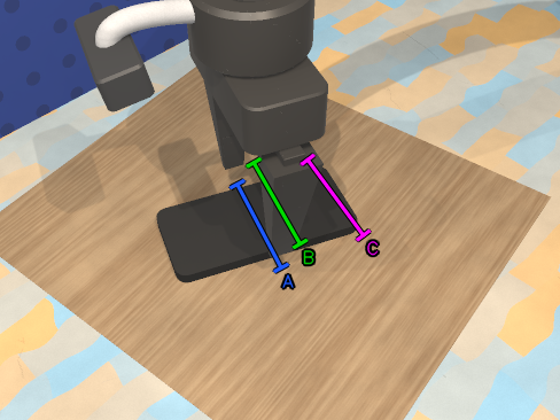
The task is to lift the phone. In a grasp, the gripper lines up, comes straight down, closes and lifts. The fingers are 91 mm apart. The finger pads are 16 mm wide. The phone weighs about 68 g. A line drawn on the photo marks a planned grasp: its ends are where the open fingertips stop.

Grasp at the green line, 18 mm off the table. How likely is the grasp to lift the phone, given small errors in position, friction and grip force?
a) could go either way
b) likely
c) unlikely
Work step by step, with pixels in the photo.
Open fingertips: (253, 162) and (300, 243)
Way in: clear.
Between the pads: nothing. They close 9 mm short of it.
Answer: c
